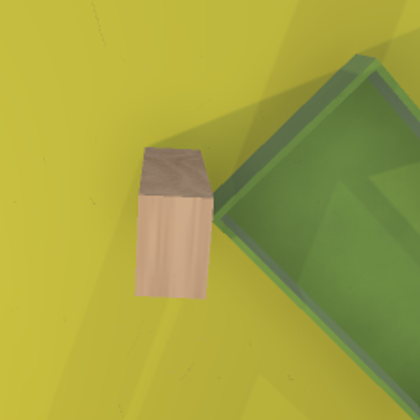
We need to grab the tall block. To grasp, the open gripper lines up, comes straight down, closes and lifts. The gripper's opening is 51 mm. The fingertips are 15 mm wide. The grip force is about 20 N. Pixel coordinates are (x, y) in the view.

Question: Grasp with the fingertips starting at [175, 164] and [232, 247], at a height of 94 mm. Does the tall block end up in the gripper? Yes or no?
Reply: No
